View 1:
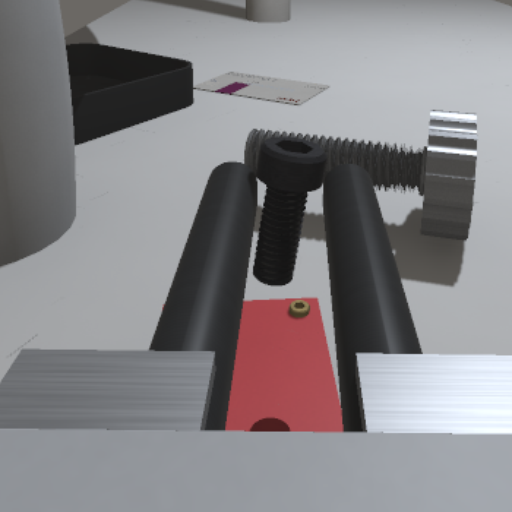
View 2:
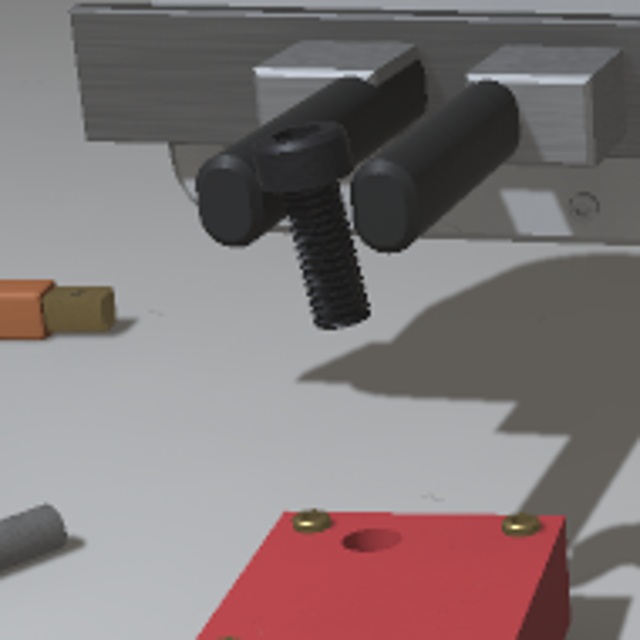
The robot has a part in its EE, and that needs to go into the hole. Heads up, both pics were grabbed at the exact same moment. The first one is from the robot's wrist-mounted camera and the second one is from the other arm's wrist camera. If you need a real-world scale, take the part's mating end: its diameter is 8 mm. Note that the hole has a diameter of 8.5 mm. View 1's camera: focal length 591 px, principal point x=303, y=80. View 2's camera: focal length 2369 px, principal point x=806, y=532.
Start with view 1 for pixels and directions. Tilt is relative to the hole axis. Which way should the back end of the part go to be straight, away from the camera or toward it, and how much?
Toward the camera, 2 degrees.
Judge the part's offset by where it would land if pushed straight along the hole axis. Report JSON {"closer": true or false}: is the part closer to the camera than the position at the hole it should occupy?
{"closer": false}
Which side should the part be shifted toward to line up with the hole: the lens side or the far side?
the lens side
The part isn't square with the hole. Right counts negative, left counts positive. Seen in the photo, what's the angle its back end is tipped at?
-8°
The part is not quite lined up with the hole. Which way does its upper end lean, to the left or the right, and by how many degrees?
To the right, 8°
